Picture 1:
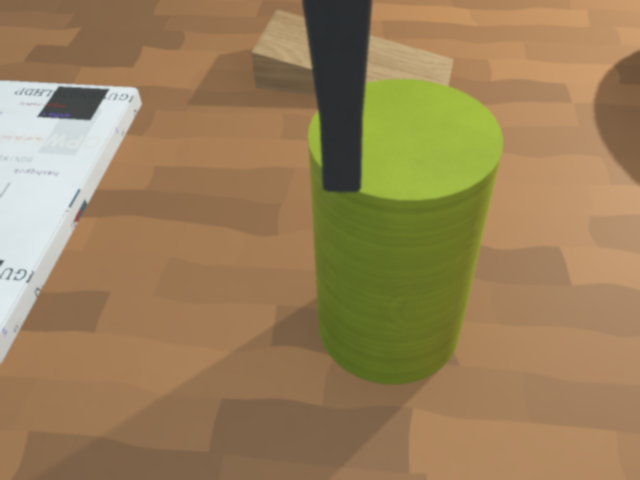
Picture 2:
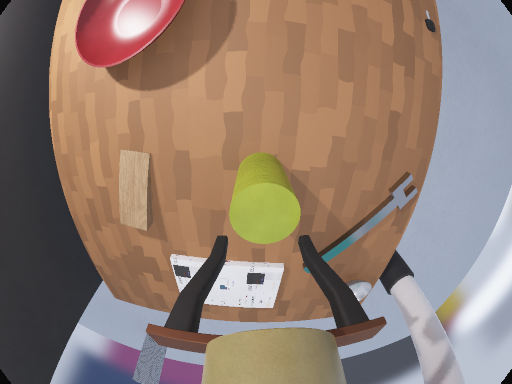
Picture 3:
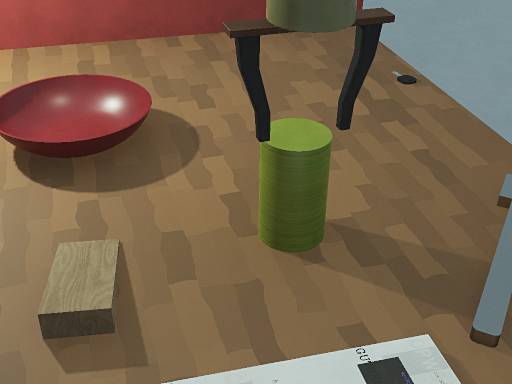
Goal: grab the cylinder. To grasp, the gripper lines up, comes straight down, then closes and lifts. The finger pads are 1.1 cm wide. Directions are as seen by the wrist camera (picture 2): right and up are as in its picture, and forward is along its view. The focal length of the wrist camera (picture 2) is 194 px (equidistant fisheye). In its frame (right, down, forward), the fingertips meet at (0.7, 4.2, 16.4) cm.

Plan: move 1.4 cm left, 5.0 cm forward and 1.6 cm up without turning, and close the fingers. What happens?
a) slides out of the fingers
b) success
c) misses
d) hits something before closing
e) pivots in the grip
d
